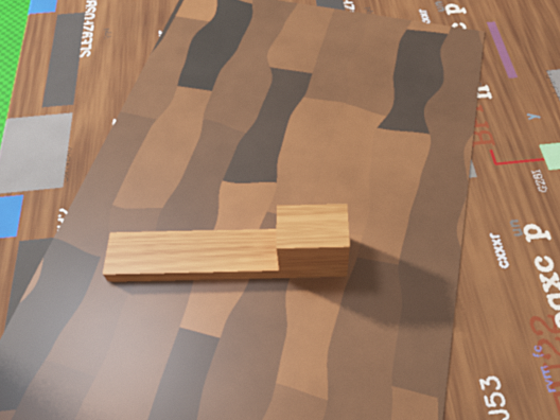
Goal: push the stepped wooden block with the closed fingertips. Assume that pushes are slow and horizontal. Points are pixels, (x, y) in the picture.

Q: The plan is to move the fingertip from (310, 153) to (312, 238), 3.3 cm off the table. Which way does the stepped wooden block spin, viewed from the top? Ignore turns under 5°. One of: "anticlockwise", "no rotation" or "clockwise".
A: clockwise
